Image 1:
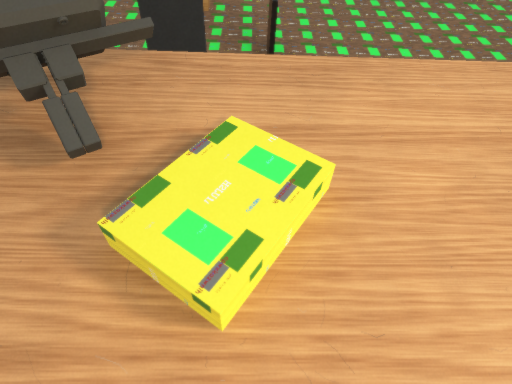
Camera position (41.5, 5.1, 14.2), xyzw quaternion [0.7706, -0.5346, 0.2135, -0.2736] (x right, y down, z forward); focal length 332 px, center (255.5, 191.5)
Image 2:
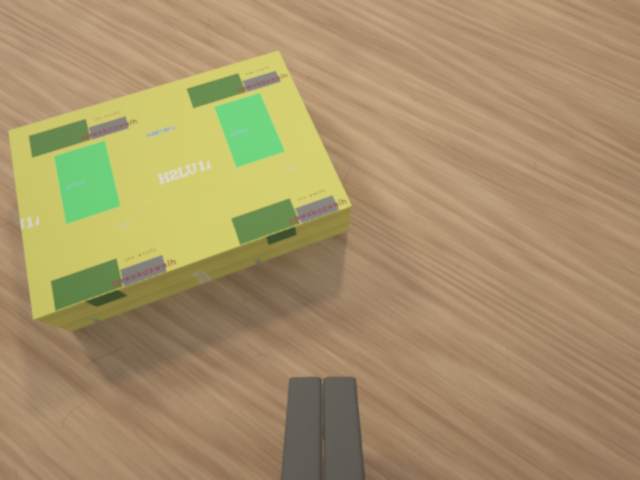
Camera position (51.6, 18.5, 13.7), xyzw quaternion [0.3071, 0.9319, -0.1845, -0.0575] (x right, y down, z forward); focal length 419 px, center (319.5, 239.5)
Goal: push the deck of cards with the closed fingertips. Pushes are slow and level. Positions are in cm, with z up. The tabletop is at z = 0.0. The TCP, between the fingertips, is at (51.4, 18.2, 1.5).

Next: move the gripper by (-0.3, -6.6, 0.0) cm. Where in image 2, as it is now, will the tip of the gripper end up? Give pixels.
(209, 216)

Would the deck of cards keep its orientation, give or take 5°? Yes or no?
Yes
